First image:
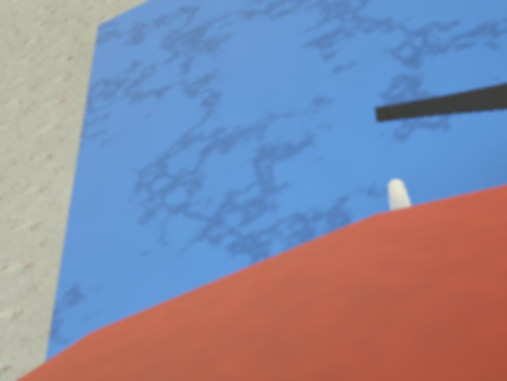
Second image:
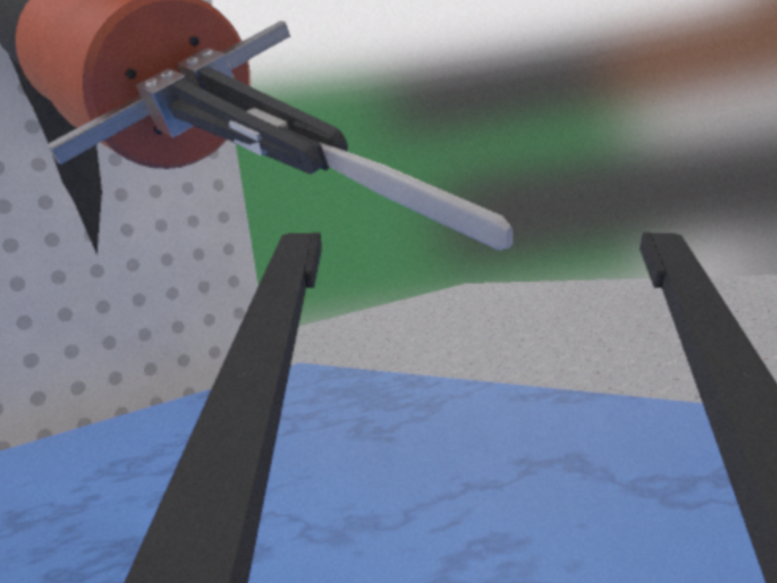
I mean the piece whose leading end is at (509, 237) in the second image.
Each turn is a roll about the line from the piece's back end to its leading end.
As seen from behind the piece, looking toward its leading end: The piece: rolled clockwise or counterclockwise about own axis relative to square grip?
Counterclockwise
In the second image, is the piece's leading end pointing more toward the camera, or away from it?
Toward
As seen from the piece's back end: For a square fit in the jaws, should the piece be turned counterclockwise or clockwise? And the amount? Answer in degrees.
8 deg clockwise
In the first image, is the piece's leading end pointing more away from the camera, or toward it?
Away
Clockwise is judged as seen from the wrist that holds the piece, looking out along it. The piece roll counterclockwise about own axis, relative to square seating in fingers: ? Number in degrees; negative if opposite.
8
